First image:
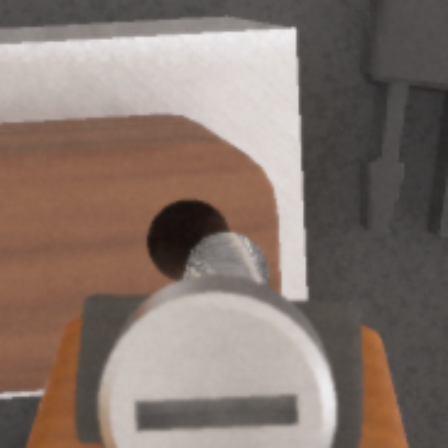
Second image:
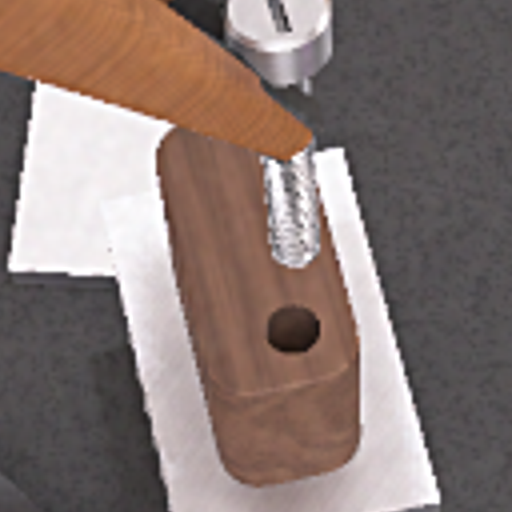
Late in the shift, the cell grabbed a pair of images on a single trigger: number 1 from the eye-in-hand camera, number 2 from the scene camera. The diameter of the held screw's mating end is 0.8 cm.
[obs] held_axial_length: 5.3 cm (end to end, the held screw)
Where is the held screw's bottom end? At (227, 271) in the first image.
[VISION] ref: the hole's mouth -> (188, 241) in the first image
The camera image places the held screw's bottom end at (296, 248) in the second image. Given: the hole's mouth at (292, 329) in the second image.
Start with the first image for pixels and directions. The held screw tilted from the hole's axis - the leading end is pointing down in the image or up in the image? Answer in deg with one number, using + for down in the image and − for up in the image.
1
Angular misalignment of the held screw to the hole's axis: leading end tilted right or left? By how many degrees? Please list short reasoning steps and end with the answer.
Leading end at (227, 271)
50 mm back along its center line: (217, 401)
If it were straight, that would be at (347, 410)
The difference has a component of 128.7 px left
At about 15.07 px/mm, that's 128.7 / 15.07 = 8.5 mm
Its back end leans asin(8.5 / 50) = 10° that way, so its leading end points right
Answer: Right, 10 degrees
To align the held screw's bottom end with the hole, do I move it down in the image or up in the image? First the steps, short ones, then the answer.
Leading end at (227, 271), hole at (188, 241)
Gap along the axis ≈ 27.2 mm
Pushed straight in, it lands at (188, 227)
Its miss has a component of 13.2 px up in the image
Scale that way ≈ 8.86 px/mm
Offset = 13.2 / 8.86 = 1.5 mm
Answer: Down
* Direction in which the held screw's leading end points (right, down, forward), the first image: [0.09, -0.05, 0.99]
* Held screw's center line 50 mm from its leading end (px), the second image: (277, 22)
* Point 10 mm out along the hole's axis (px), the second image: (290, 301)
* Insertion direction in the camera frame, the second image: [0.06, 0.34, 0.94]
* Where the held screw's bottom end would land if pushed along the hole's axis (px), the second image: (301, 328)
